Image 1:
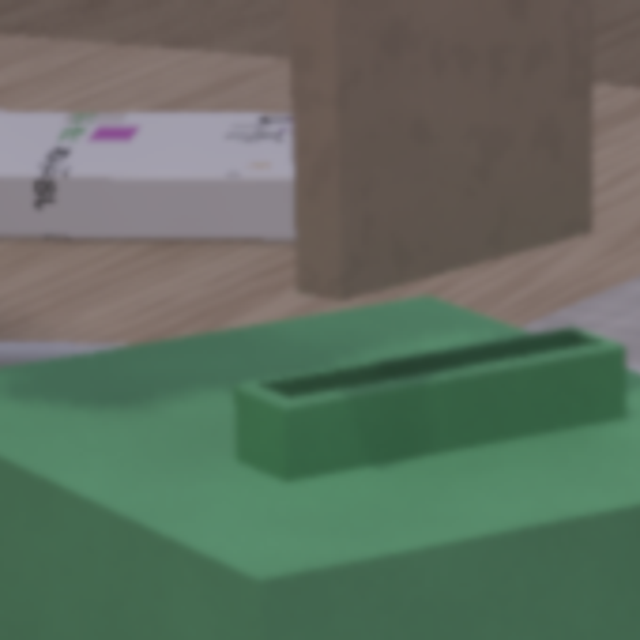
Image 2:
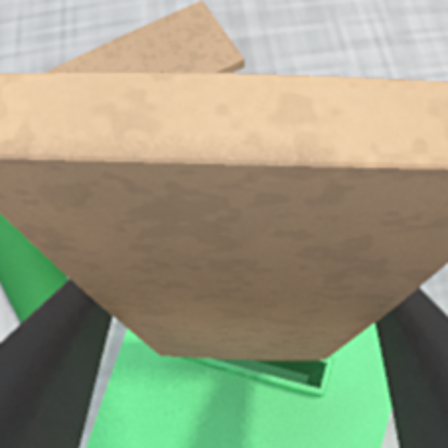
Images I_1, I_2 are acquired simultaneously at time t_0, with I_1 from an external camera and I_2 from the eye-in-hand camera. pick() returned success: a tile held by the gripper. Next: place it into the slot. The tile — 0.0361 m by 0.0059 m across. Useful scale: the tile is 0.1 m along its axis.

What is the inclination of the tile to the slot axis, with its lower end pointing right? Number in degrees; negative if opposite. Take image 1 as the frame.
0
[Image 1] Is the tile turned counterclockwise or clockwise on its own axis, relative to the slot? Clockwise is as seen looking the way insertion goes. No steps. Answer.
Counterclockwise
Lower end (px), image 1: (447, 262)
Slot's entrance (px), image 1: (432, 363)
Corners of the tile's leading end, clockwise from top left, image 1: (296, 292), (547, 225), (592, 233), (341, 302)
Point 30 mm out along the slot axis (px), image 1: (428, 47)
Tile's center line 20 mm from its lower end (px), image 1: (444, 50)
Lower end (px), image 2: (243, 346)
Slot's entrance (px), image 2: (248, 355)
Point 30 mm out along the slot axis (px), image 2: (250, 337)
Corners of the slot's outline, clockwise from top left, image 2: (178, 319), (327, 362), (320, 389), (170, 345)
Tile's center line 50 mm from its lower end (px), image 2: (244, 300)
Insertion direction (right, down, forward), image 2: [0.01, 0.44, 0.90]
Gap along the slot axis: 10 mm
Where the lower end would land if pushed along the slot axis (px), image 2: (243, 351)
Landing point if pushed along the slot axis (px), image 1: (448, 361)
